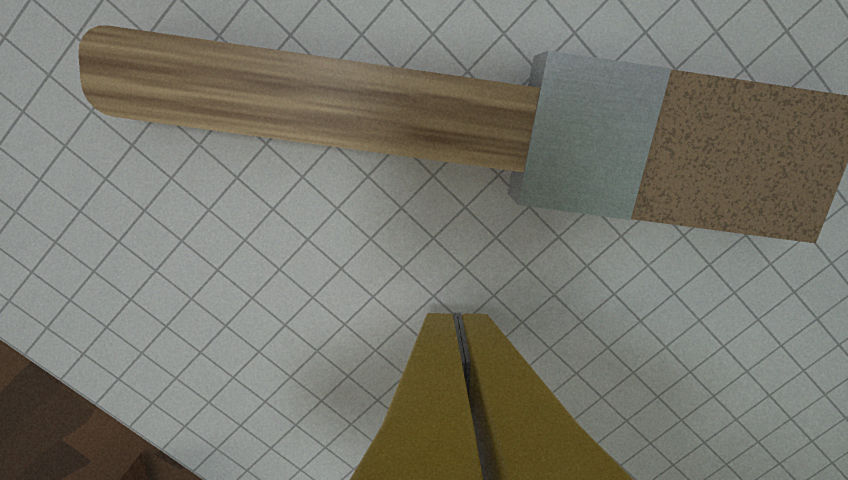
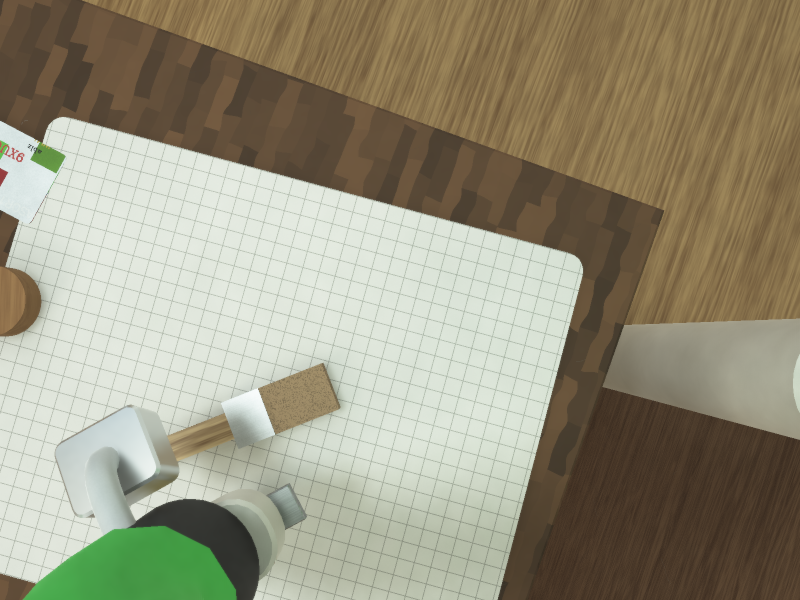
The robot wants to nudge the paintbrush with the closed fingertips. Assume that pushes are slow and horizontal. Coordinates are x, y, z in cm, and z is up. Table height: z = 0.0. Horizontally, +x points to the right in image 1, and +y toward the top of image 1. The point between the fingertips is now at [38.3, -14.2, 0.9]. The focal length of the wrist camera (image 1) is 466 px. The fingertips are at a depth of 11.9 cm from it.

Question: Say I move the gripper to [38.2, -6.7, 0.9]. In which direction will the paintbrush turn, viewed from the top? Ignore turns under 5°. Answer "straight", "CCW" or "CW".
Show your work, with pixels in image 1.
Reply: The push goes from [456, 335] to [460, 12].
In image 1, it goes mostly up.
The center of mass is at [517, 128].
The push's line passes left of the center of mass.
Pushing up, left of the center of mass, turns it clockwise.
Answer: CW

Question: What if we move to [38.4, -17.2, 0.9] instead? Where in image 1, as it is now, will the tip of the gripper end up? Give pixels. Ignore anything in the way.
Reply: [457, 434]
